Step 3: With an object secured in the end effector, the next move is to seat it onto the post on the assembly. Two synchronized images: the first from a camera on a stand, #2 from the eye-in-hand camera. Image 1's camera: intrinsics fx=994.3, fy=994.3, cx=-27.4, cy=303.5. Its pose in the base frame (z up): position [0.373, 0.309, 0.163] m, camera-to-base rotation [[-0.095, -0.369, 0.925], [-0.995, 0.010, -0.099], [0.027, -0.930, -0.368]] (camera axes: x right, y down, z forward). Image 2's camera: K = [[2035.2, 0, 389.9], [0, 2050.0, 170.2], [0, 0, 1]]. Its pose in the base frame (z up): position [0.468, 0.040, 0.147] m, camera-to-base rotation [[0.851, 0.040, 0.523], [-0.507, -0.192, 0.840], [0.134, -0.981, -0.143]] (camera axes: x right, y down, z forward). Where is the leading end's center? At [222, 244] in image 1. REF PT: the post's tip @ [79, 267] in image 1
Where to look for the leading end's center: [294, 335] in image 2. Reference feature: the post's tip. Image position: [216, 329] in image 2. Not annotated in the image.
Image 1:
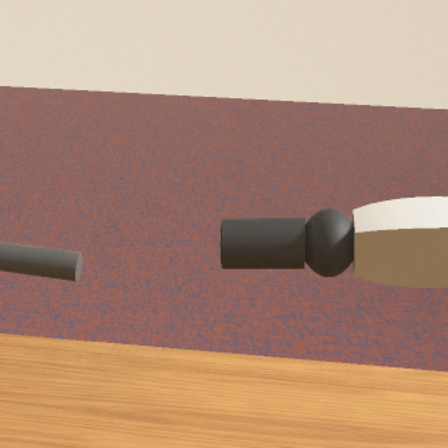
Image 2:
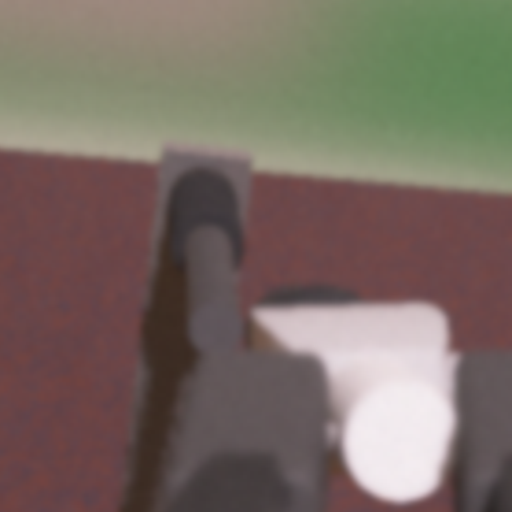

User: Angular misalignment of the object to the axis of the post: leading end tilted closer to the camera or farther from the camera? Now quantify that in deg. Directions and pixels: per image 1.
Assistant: farther, 1 degree
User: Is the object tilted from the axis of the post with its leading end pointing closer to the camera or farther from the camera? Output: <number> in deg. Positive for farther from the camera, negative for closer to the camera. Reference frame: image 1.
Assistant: 1
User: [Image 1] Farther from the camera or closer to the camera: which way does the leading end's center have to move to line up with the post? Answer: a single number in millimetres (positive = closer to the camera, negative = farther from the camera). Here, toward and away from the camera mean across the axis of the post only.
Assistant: 4.3
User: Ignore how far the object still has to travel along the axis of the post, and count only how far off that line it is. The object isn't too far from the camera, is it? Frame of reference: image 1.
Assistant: Yes, it is.
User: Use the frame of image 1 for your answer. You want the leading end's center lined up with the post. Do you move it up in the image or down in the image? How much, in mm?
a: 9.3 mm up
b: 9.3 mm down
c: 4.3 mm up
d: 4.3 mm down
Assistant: b
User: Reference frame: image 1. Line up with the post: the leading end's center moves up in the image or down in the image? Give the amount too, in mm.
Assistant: down, 9.3 mm
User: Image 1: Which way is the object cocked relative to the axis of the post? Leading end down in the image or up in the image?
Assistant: down
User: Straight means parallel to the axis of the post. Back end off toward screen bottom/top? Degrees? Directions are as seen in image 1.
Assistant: Toward screen top, 8°
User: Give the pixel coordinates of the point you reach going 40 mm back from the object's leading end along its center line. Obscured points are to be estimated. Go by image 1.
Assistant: [417, 241]
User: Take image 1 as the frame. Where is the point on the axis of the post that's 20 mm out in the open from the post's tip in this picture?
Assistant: [166, 278]
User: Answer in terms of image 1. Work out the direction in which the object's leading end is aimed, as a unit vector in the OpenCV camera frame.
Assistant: [-0.95, -0.01, 0.31]
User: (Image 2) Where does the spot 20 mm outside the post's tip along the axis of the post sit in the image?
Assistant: [220, 369]
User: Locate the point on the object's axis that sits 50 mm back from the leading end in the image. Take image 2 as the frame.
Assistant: [358, 398]
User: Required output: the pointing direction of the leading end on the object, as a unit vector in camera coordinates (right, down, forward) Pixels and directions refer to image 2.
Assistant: [-0.16, -0.03, 0.99]
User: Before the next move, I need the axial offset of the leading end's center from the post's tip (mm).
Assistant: 30.5 mm
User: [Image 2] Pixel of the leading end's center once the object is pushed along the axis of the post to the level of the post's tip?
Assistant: [279, 277]
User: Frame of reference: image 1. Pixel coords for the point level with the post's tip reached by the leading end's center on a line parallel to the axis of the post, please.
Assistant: [88, 227]
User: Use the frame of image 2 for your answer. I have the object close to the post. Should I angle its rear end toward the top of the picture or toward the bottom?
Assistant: Bottom
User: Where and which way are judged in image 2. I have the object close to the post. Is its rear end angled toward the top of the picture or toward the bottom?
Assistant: Top
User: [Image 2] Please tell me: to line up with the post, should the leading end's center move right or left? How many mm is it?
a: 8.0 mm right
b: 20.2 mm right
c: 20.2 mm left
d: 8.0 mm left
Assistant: d
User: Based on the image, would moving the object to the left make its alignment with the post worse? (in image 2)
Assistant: No
